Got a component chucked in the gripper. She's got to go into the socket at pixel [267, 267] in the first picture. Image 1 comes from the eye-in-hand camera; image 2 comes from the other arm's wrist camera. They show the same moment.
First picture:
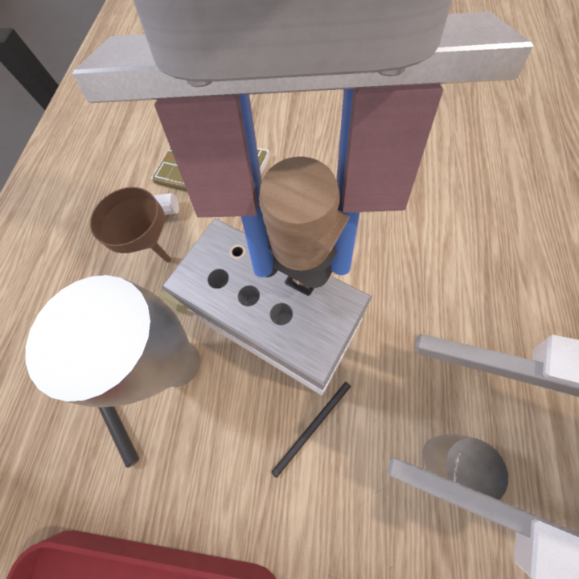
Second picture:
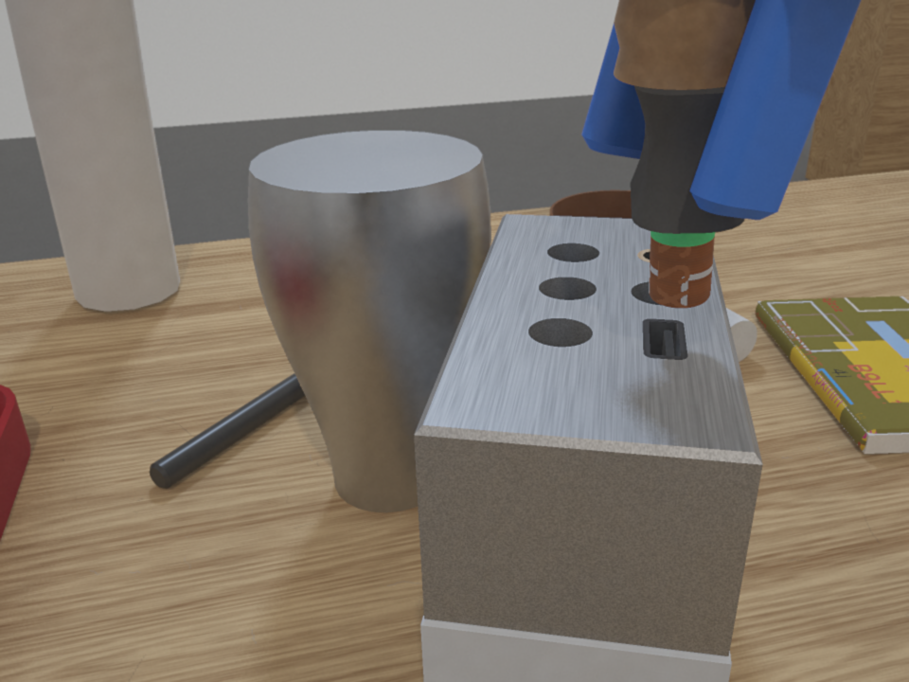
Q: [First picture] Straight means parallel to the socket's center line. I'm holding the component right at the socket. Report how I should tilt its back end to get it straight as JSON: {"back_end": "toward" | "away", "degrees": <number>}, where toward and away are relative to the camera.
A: {"back_end": "away", "degrees": 5}
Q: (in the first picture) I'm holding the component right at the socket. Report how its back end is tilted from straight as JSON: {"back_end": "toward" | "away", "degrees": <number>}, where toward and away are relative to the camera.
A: {"back_end": "toward", "degrees": 5}
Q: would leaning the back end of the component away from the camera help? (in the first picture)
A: yes
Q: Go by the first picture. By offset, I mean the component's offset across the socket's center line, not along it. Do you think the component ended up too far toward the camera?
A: Yes
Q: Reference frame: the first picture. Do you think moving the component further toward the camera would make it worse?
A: Yes
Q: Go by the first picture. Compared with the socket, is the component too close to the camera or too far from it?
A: Too close
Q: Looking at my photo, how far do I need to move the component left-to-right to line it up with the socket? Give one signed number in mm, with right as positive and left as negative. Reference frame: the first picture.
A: -15.3 mm
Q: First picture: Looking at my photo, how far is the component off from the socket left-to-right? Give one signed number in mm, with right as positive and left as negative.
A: +15.3 mm
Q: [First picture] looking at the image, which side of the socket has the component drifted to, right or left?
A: right
